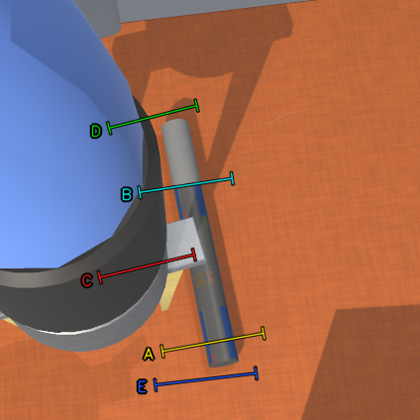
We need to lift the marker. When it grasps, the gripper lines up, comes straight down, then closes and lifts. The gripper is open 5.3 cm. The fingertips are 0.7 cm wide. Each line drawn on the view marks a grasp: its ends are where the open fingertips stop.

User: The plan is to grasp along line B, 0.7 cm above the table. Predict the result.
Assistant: It's held firmly, and lifts cleanly.
